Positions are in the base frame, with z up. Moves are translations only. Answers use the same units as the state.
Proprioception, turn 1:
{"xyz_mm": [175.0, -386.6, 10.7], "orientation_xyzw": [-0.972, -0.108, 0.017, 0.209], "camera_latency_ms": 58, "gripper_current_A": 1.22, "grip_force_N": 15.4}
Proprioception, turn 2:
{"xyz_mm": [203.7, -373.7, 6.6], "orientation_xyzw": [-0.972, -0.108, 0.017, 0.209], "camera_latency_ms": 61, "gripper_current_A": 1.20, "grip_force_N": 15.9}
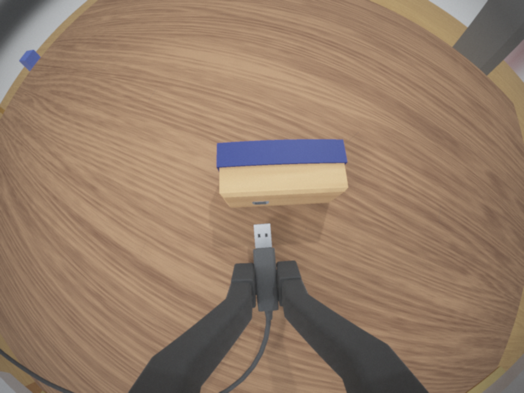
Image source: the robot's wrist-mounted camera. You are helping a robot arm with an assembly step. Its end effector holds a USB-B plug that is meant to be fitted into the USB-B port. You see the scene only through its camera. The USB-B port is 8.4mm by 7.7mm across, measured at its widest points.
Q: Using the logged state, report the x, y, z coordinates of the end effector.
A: [203.7, -373.7, 6.6]
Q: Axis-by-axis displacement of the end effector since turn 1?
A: [28.7, 12.9, -4.1]
